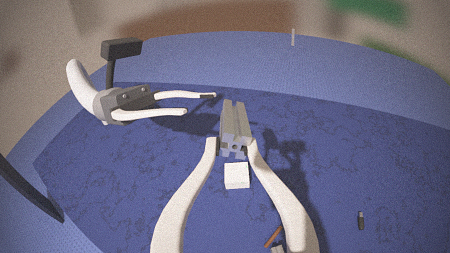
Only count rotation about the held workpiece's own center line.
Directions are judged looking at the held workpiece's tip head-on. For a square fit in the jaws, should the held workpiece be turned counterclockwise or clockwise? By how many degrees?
12° clockwise

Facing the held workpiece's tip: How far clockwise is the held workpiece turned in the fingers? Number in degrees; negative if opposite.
-12

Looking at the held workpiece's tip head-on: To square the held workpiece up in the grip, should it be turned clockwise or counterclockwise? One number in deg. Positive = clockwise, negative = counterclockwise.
12

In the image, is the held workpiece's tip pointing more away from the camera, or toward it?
Away

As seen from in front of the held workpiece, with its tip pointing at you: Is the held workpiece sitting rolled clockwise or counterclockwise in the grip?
Counterclockwise
